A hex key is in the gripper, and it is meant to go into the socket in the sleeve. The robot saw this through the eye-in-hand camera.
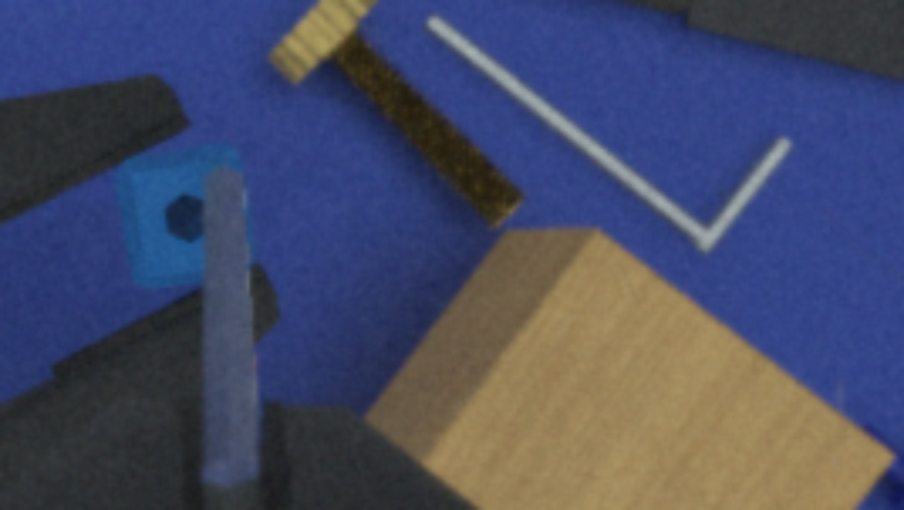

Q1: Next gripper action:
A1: Swing the hex key's back end 2.2° right and 16.5° up in the image, pivoting on its leading end. Shift the hex key 3.5 mm left and 3.3 mm down in the image. Then slide it straight in.
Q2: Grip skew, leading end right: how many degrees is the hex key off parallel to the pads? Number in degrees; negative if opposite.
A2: 0.0
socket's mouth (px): [187, 218]
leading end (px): [224, 184]
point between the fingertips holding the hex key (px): [232, 428]
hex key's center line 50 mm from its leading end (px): [230, 382]
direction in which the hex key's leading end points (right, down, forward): [0.02, -0.38, 0.92]
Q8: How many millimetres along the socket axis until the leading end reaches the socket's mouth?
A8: Can't tell exactly from nearly end-on: about 0 to 16 mm. A side view would help.
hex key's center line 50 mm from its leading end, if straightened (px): [259, 191]
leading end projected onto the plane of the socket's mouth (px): [223, 184]
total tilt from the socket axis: 16.6°
